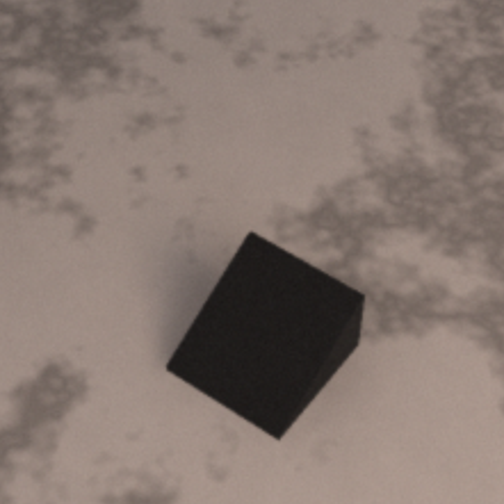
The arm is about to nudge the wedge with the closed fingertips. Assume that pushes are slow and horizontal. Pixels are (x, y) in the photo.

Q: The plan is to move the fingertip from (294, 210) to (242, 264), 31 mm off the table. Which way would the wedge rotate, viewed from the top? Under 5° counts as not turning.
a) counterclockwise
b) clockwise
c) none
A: a
